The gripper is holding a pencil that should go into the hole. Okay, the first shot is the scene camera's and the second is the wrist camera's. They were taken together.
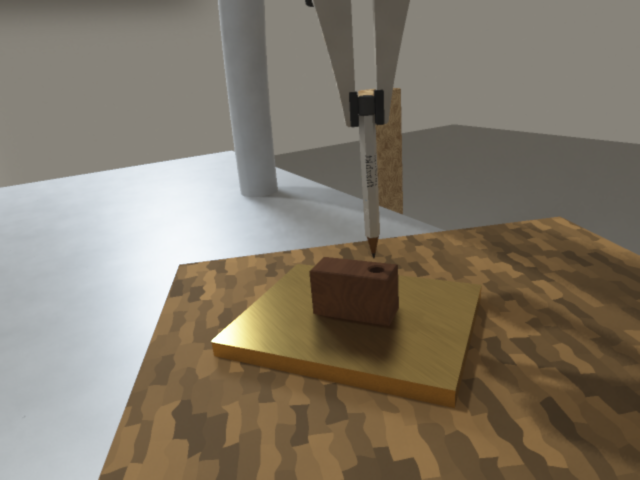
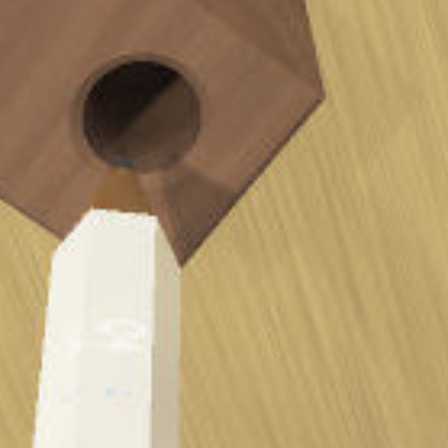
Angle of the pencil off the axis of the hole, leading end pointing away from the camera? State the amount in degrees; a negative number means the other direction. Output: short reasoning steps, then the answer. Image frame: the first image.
If it were straight, the pencil would be seen about 66° from end-on
It's seen about 62° from end-on
Its rear end leans 66 - 62 = 4° closer to the camera, so its leading end points farther from the camera
Answer: +4
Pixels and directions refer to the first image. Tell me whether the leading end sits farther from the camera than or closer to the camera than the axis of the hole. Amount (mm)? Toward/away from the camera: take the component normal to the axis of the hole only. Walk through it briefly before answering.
The first image: leading end at (373,258), hole at (376,268)
The second image: leading end at (122,159), hole at (141,123)
Let g be the gap along the axis, d the offset away from the first image's camera, and s the offset to the right in the first image
s ≈ -1.8 mm
In the first image it looks 7.8 mm out along the axis: 0.9 g + 0.43 d = 7.8
In the second image it looks 3.1 mm out along the axis: 0.38 g - 0.87 d + 0.32 s = 3.1
Solving: g = 8.8 mm, d = -0.4 mm
Answer: closer, 0.4 mm
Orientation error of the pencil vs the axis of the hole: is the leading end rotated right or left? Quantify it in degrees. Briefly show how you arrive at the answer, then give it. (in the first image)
Leading end at (373,258)
50 mm back along its center line: (370,192)
If it were straight, that would be at (371,190)
The difference has a component of 0.5 px left
At about 1.49 px/mm, that's 0.5 / 1.49 = 0.3 mm
Its rear end leans asin(0.3 / 50) = 0° that way
Answer: 0°
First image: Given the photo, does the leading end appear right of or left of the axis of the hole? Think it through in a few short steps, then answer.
Leading end at (373,258), hole at (376,268)
Gap along the axis ≈ 8.8 mm
Pushed straight in, it lands at (374,269)
Its miss has a component of 2.5 px left
Scale that way ≈ 1.39 px/mm
Offset = 2.5 / 1.39 = 1.8 mm
Answer: left
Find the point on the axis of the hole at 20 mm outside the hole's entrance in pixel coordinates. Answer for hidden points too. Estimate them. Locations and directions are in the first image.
(375,243)
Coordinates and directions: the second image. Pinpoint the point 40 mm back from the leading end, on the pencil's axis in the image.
(108,404)
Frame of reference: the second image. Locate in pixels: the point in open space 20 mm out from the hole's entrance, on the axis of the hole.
(144,214)
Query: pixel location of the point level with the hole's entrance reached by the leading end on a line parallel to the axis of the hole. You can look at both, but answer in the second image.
(122,121)
